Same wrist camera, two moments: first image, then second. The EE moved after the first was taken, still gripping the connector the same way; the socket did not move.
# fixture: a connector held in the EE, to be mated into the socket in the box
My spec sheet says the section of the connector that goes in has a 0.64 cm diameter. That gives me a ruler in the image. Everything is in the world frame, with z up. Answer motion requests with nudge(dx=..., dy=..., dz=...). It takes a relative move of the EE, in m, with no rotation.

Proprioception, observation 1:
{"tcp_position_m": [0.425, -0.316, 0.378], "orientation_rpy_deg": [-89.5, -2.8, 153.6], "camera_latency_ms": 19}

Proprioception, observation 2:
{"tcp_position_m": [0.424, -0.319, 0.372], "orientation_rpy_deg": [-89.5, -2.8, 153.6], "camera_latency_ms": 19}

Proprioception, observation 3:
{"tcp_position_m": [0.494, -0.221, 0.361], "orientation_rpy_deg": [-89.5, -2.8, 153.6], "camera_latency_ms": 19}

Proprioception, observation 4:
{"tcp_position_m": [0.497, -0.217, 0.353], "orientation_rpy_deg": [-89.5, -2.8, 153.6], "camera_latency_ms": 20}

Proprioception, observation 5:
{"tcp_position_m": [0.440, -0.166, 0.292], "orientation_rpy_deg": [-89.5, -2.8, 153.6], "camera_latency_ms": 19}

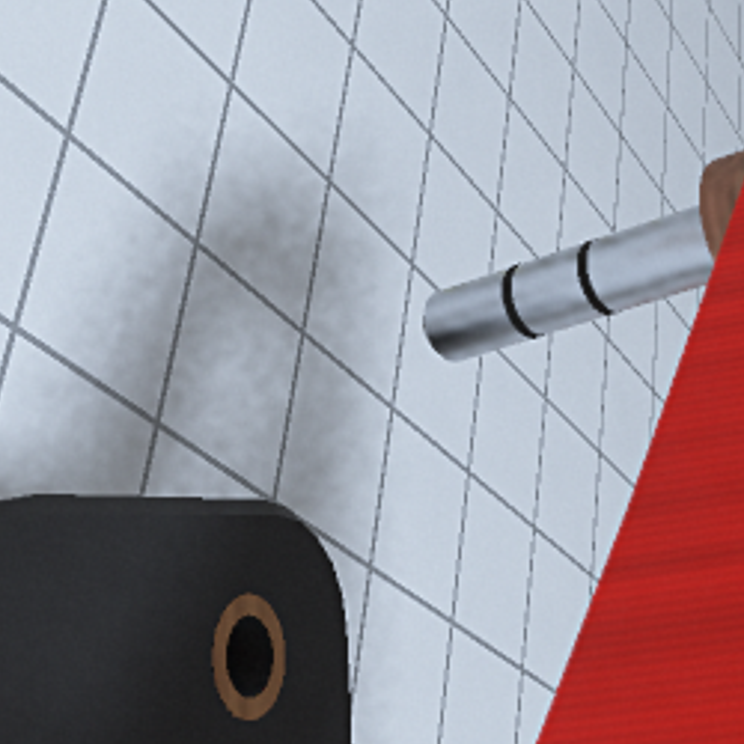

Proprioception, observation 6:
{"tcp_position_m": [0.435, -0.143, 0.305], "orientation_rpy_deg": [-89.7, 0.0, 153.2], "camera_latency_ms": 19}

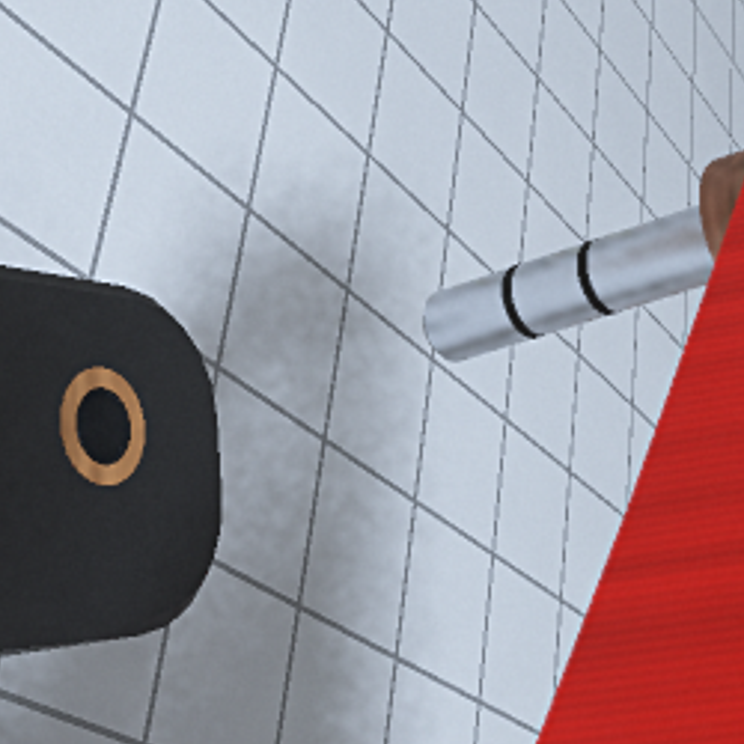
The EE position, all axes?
[0.435, -0.143, 0.305]

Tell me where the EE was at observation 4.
[0.497, -0.217, 0.353]

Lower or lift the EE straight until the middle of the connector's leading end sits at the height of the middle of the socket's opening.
nudge(dx=0.000, dy=0.000, dz=-0.033)
